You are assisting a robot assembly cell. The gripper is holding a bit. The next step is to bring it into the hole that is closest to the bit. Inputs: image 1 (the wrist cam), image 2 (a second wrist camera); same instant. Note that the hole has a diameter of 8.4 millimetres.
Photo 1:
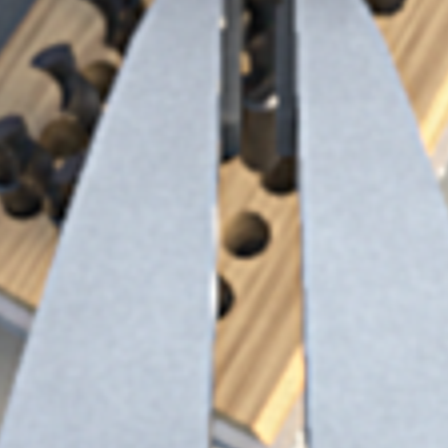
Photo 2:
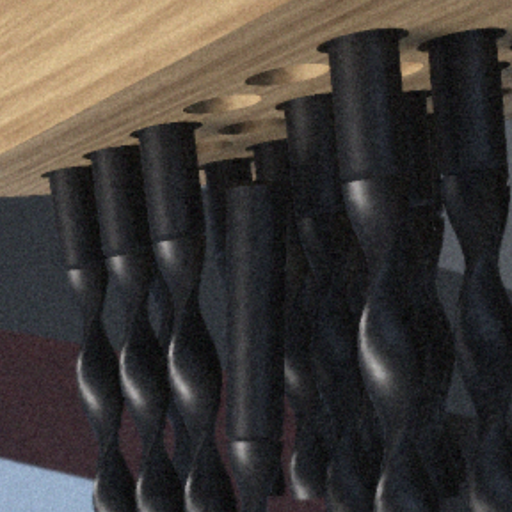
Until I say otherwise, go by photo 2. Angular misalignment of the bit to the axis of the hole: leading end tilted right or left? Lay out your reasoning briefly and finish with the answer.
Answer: Leading end at (256,183)
30 mm back along its center line: (254,463)
If it were straight, that would be at (287,461)
The difference has a component of 32.4 px left
At about 9.05 px/mm, that's 32.4 / 9.05 = 3.6 mm
Its back end leans asin(3.6 / 30) = 7° that way, so its leading end points right
=> right
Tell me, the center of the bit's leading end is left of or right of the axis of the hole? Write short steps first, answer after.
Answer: Leading end at (256,183), hole at (222,104)
Gap along the axis ≈ 8.6 mm
Pushed straight in, it lands at (247,100)
Its miss has a component of 25.9 px right
Scale that way ≈ 9.48 px/mm
Offset = 25.9 / 9.48 = 2.7 mm
=> right
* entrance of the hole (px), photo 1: (282,173)
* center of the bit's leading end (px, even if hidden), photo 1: (259,156)
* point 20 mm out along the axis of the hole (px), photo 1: (268,128)
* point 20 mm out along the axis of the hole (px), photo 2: (243,295)
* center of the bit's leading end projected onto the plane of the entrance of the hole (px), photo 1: (265,174)
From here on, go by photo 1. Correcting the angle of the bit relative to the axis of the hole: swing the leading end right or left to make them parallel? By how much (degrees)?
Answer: 7 degrees right
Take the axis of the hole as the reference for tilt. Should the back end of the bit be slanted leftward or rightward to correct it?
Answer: It should be slanted leftward.
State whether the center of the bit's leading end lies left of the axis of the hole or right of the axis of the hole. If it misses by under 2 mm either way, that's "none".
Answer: left
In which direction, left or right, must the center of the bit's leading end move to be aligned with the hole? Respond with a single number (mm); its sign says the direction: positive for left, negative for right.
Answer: -2.6
